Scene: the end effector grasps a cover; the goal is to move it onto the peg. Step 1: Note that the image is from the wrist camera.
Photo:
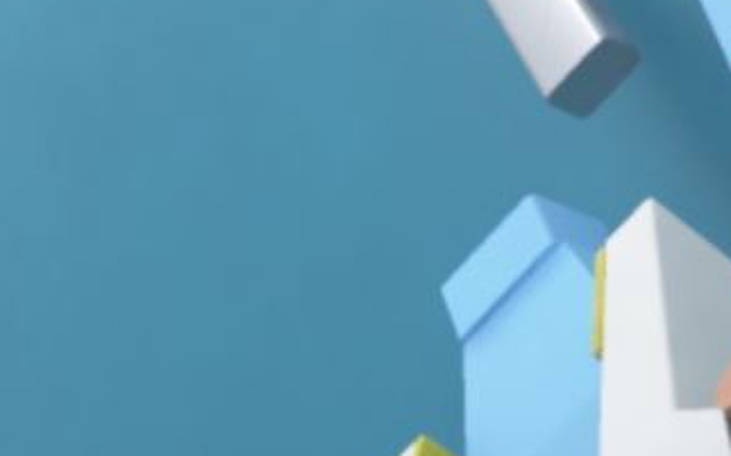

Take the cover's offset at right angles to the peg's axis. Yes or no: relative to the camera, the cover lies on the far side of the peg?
Yes
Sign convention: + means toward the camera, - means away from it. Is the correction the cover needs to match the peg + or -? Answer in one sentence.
The correction is +.
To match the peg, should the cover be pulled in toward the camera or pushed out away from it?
Pulled in
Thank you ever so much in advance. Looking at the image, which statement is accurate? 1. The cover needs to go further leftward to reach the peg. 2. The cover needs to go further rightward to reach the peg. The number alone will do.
2
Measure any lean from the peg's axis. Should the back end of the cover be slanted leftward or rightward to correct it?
It should be slanted rightward.
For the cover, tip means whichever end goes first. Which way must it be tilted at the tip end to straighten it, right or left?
left
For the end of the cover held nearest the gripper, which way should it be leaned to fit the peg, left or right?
right
